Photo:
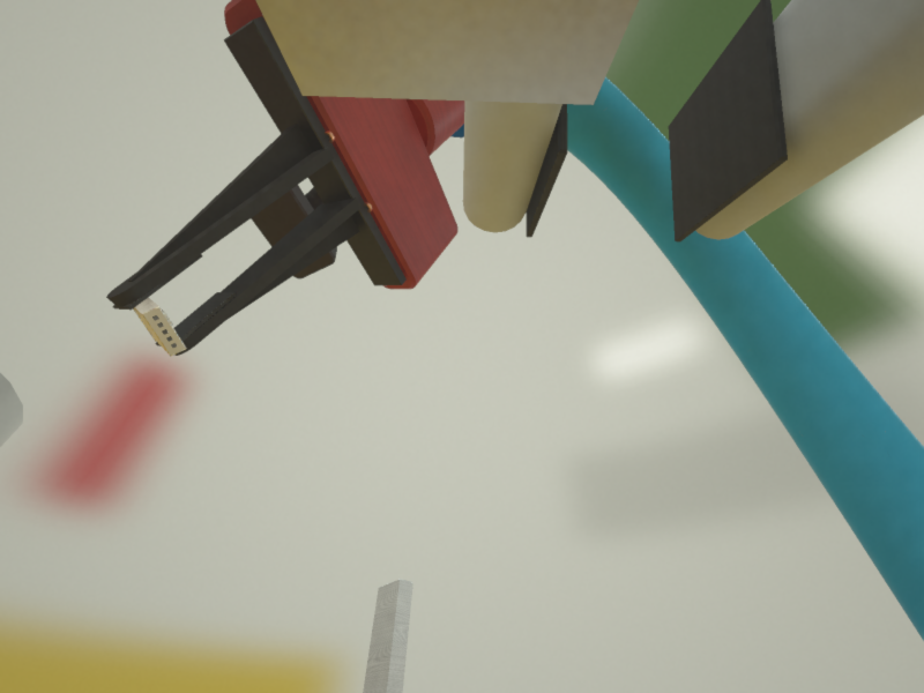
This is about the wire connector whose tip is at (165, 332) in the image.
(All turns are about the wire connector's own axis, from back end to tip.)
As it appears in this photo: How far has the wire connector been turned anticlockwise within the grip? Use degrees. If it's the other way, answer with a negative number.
-13
